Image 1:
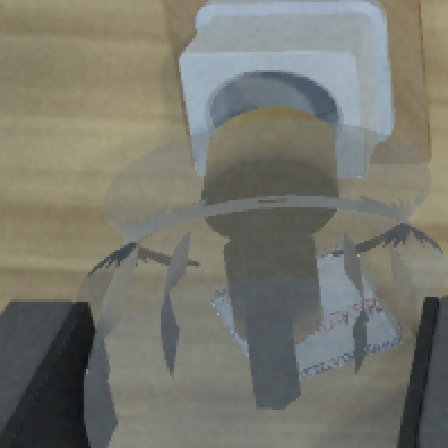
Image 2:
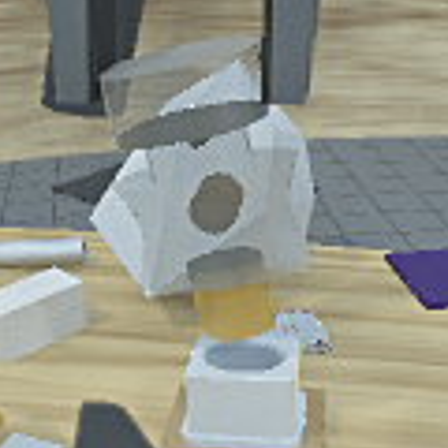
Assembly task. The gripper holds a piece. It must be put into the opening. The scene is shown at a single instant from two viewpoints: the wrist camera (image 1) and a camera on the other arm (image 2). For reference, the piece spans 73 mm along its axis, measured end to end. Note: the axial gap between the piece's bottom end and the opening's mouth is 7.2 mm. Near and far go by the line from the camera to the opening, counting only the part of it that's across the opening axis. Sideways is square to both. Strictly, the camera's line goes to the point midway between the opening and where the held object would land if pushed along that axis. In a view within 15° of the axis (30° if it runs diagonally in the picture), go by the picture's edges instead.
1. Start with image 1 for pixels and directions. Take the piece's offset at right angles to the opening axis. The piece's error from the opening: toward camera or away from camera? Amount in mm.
Away from camera, 0.9 mm.
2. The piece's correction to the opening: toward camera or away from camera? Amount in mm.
Toward camera, 0.9 mm.
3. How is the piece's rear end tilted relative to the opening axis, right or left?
Right
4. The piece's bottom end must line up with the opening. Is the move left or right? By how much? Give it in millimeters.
1.8 mm left
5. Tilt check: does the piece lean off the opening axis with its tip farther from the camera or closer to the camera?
Farther
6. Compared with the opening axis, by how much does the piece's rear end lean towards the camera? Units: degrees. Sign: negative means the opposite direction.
6
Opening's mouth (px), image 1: (273, 117)
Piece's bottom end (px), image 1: (272, 145)
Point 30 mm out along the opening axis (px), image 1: (229, 203)
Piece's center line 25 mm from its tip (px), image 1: (269, 218)
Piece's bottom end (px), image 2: (240, 328)
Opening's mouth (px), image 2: (243, 355)
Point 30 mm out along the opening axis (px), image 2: (242, 251)
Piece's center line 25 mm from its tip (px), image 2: (219, 241)
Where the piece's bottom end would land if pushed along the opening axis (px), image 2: (240, 352)
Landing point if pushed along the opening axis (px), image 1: (281, 127)
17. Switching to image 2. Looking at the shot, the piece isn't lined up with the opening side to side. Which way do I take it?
Right
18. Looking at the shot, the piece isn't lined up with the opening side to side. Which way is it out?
Left
